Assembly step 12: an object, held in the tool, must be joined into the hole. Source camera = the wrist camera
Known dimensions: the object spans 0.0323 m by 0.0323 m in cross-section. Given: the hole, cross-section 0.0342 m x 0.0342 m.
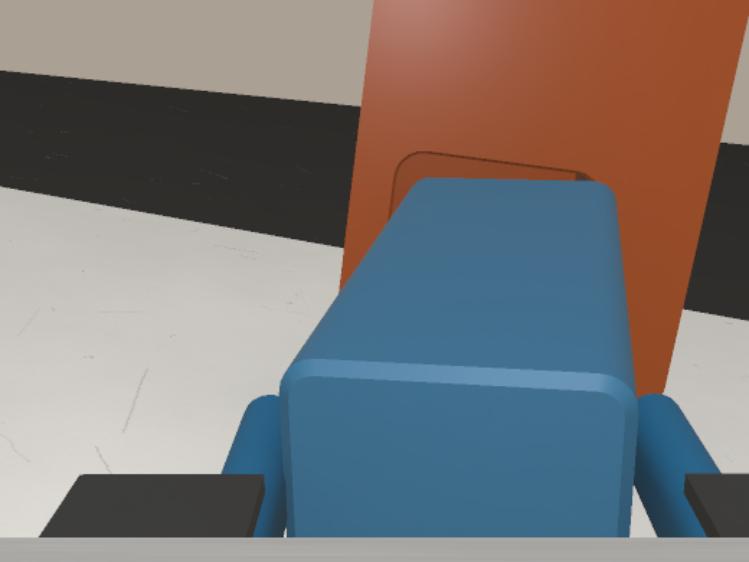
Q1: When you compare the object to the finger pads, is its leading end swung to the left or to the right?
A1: Right

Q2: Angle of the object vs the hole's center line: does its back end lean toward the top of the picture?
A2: No

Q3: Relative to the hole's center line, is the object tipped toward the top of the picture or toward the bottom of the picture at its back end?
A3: Down

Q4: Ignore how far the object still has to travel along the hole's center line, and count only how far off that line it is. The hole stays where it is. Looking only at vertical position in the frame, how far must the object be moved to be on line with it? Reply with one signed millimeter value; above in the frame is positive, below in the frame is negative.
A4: -1 mm

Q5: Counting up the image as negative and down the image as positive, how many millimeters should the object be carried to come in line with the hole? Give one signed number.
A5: +1 mm

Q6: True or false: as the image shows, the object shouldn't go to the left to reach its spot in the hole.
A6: False

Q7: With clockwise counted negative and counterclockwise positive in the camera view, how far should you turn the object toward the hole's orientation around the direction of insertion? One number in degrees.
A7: -8.0°

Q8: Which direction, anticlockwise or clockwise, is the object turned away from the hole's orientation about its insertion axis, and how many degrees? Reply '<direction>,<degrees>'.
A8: anticlockwise,8.0

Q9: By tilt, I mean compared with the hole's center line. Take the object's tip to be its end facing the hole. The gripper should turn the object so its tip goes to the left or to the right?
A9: So the tip goes to the left.

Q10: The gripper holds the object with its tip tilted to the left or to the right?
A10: The tip is tilted to the right.
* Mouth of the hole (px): (485, 262)
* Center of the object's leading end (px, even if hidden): (509, 277)
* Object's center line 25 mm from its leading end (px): (497, 330)
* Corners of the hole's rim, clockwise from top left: (400, 150), (602, 177), (566, 368), (374, 343)
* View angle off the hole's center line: 14.9°
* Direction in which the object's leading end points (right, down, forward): [0.17, -0.35, 0.92]

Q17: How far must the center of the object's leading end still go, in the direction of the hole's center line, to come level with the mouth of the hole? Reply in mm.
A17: Can't tell exactly from nearly end-on: about 9 to 29 mm. A look from the side would settle it.
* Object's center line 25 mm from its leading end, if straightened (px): (525, 324)
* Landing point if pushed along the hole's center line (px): (502, 258)
